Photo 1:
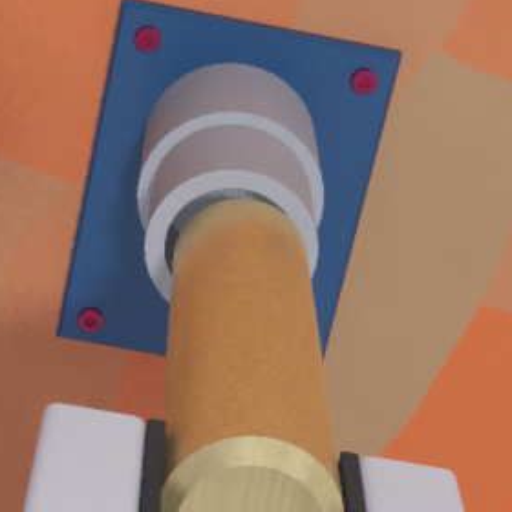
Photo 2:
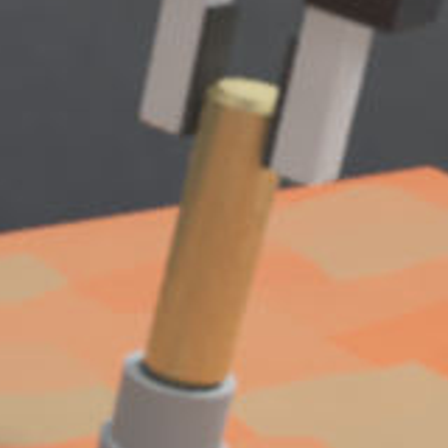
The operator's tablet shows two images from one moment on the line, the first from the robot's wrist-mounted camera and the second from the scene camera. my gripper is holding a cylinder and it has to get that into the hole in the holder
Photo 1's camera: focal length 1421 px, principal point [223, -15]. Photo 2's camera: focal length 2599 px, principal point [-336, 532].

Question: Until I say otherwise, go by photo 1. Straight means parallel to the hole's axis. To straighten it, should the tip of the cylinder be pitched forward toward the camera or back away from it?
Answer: The tip should be pitched forward toward the camera.
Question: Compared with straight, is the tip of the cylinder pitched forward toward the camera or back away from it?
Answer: The tip is pitched back away from the camera.
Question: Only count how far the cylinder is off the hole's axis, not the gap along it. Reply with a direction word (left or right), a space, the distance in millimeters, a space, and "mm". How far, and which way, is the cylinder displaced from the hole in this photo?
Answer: right 1 mm
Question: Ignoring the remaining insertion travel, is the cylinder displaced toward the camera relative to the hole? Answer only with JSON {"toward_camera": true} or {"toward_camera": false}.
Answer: {"toward_camera": false}
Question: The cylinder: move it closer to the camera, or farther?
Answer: Closer
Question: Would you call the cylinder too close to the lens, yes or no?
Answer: No
